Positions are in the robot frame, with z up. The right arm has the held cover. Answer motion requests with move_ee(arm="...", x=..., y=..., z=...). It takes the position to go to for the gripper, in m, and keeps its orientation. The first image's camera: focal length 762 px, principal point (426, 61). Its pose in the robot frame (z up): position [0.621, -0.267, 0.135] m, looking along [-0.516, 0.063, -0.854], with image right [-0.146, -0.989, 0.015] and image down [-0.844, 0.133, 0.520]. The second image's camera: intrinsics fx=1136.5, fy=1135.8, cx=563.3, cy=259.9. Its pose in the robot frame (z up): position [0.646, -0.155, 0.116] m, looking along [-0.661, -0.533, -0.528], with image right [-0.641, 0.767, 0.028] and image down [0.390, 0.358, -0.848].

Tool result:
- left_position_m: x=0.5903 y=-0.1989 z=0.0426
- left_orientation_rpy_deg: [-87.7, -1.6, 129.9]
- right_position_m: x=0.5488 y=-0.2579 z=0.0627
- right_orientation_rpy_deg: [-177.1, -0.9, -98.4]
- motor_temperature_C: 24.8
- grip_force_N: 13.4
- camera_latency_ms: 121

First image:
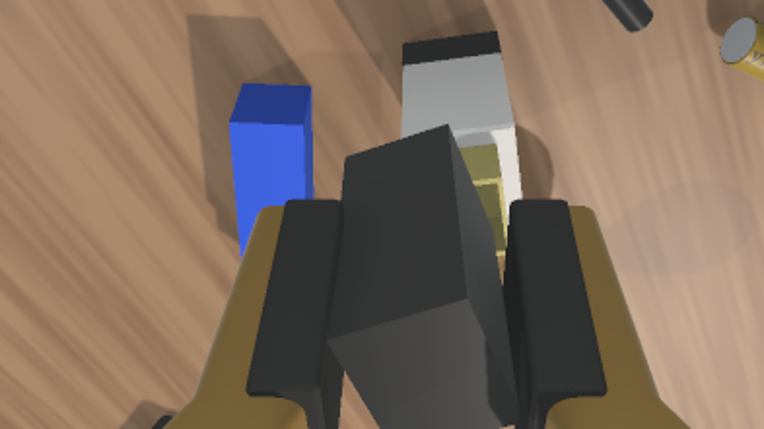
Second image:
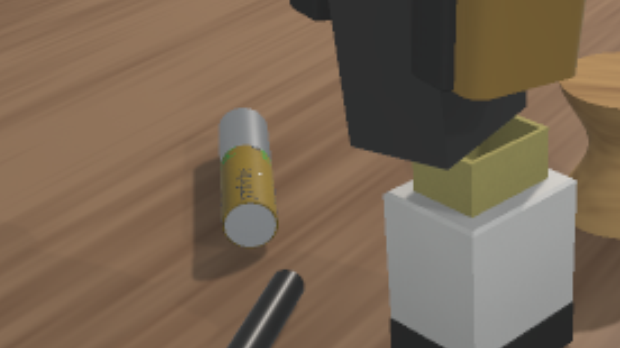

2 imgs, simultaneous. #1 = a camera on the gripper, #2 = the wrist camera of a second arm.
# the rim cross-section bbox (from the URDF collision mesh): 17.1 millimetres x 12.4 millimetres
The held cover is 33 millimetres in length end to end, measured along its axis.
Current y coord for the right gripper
-0.2579 m

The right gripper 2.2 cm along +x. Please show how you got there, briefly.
Now at x=0.5488 y=-0.2579 z=0.0627
Move by x=0.0220 y=0.0000 z=0.0000
x: 0.5488 + 0.0220 = 0.5708
y: -0.2579 + 0.0000 = -0.2579
z: 0.0627 + 0.0000 = 0.0627
=> move_ee(arm="right", x=0.5708, y=-0.2579, z=0.0627)

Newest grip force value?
13.4 N
